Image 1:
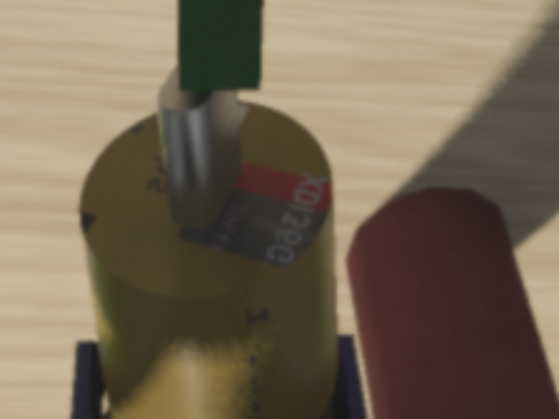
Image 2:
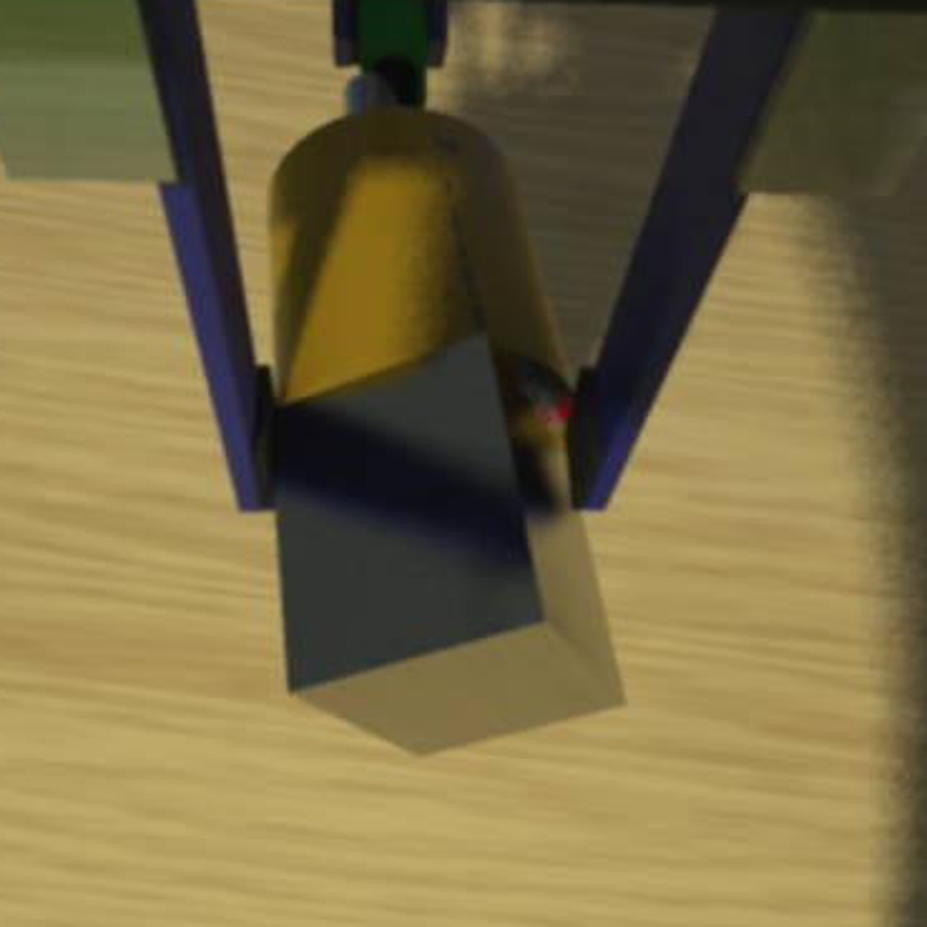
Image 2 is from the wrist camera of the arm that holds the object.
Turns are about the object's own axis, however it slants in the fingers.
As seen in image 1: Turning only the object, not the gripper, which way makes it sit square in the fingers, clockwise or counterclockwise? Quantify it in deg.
Counterclockwise, 25°

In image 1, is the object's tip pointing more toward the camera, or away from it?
Toward

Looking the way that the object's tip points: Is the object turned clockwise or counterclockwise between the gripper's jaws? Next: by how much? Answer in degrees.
Counterclockwise, 25°

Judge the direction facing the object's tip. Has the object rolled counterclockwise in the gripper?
No

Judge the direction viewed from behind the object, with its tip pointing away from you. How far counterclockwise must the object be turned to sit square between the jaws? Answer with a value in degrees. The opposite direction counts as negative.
-25
